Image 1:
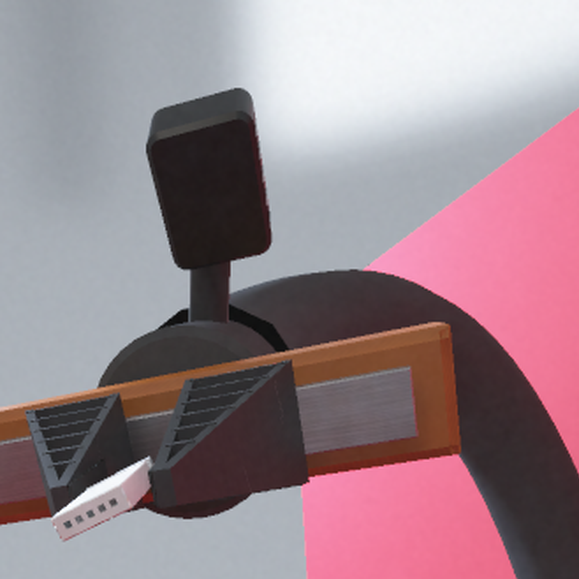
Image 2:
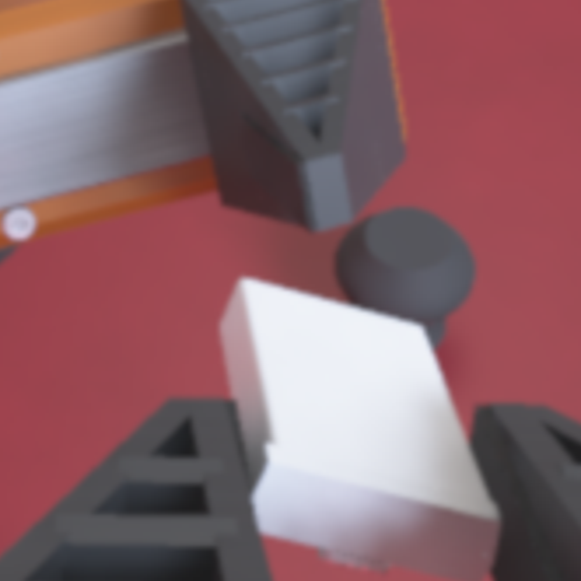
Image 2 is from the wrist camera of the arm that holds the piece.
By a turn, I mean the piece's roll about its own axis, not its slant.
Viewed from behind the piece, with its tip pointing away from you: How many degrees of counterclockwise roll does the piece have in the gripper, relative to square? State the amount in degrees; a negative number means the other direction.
-16

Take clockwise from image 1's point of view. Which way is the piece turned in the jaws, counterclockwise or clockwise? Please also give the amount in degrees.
counterclockwise, 16 degrees

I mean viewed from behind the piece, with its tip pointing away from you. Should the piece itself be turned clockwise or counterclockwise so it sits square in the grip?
counterclockwise

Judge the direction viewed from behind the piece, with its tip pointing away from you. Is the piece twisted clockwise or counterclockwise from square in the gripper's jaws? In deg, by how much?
clockwise, 16 degrees
